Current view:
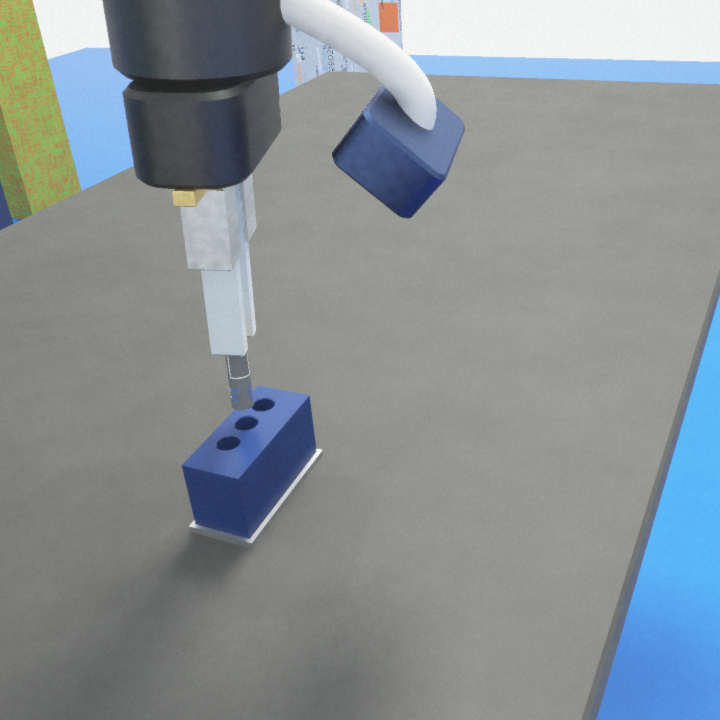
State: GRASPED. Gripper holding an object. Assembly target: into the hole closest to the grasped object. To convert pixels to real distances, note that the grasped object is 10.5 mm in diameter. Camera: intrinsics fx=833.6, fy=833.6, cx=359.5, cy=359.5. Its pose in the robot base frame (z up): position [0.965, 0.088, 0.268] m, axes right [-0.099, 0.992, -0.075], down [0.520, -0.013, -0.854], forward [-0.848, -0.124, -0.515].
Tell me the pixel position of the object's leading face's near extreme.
[243, 410]

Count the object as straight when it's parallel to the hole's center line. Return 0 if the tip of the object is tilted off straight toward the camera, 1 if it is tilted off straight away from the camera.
0

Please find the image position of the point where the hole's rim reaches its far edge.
[245, 416]

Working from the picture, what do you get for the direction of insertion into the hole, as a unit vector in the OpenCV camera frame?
[0.07, 0.85, 0.51]

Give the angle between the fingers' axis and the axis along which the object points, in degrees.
10

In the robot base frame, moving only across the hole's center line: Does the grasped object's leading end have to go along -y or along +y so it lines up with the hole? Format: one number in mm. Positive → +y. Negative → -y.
0.5

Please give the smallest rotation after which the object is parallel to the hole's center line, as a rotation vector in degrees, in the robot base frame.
[0, 9, 0]

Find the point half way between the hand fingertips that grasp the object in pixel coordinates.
[234, 344]

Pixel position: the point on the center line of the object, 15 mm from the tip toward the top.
[239, 377]

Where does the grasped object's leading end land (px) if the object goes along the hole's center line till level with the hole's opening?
[245, 421]

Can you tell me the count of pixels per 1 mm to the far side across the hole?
1.2

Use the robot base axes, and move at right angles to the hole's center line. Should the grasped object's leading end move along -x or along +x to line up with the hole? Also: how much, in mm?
1.4 mm +x

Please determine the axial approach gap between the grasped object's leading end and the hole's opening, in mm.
8.9

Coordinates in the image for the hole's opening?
[246, 422]
